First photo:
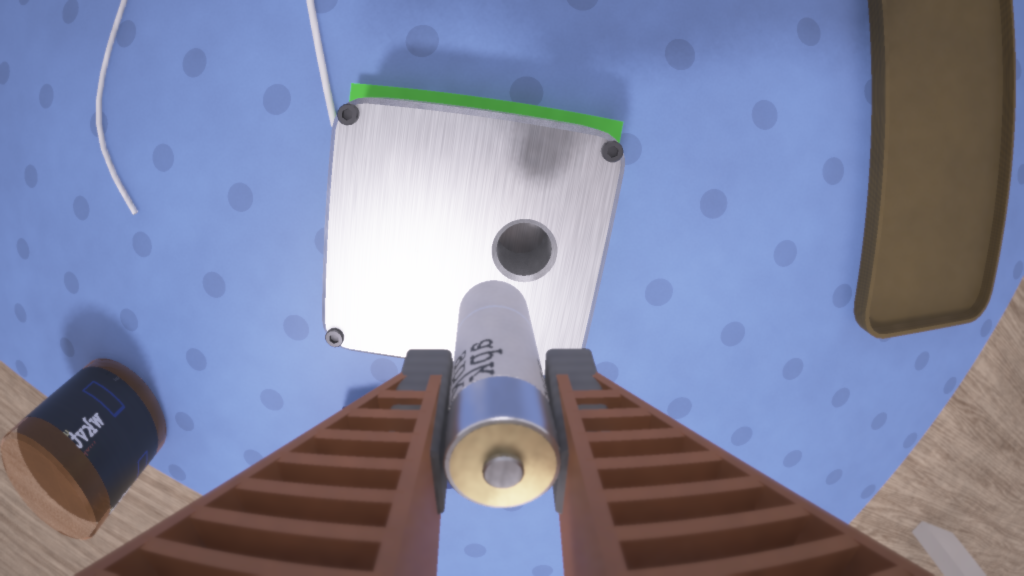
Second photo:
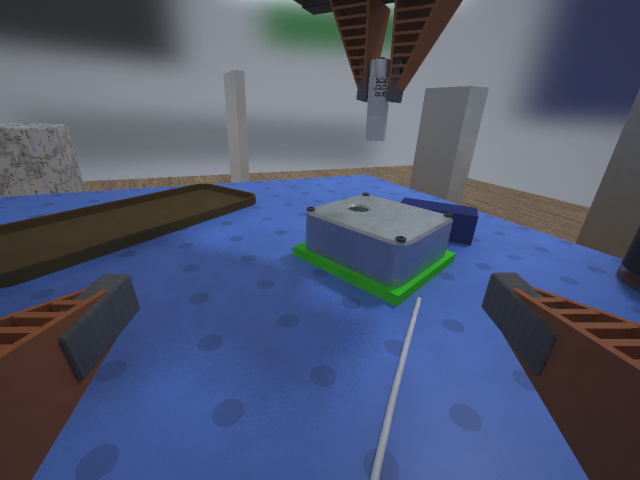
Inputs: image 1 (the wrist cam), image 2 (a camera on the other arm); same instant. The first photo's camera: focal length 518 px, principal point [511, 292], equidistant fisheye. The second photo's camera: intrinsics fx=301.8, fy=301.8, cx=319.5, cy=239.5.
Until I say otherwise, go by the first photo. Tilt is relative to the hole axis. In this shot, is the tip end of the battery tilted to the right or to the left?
It's tilted to the left.
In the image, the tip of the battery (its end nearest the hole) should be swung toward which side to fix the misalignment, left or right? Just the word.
right
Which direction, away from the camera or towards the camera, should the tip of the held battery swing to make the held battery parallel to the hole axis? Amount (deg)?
1° towards
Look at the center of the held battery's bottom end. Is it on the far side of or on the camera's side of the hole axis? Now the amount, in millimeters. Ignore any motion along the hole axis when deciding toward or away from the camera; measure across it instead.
3.2 mm to the camera's side
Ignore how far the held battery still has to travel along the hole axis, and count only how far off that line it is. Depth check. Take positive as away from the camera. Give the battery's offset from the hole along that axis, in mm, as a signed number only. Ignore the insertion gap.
-3.2
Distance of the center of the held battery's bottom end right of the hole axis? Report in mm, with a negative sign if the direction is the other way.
-8.7
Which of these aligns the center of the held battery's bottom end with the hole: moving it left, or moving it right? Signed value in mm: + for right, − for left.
8.7
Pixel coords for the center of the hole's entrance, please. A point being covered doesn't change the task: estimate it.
[524, 251]
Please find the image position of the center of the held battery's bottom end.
[493, 312]
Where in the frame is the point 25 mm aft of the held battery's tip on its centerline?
[496, 370]
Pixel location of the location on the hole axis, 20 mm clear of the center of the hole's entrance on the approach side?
[528, 272]
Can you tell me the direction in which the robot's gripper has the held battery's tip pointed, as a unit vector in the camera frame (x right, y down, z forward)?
[-0.05, -0.34, 0.94]
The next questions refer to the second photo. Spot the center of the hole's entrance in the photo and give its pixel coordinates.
[358, 207]
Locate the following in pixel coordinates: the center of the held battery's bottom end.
[375, 140]
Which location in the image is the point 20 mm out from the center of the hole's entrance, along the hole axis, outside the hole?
[361, 183]
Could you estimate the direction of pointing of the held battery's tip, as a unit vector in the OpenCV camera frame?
[-0.01, 0.92, 0.39]
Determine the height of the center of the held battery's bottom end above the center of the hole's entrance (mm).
53.1
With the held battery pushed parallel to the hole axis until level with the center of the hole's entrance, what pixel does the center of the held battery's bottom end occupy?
[367, 210]
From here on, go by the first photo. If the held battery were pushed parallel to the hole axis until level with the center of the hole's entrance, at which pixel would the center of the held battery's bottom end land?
[495, 243]
